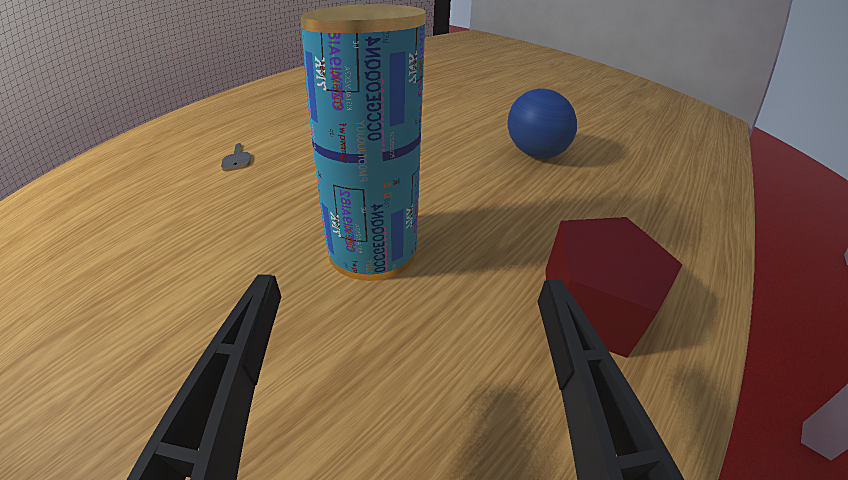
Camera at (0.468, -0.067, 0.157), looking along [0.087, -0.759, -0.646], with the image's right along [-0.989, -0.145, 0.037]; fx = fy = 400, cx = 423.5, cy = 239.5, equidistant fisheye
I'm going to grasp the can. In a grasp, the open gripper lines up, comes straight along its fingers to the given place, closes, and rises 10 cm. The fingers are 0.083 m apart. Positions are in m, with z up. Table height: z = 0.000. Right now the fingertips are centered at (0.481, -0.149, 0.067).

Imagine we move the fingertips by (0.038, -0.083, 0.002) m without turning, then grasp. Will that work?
Yes.

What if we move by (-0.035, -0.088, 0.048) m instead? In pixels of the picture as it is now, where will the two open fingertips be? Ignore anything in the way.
(433, 59) and (616, 79)

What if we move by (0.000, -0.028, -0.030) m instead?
(320, 287) and (519, 290)

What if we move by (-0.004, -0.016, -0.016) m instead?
(315, 286) and (538, 290)

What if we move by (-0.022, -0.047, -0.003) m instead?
(380, 213) and (581, 219)
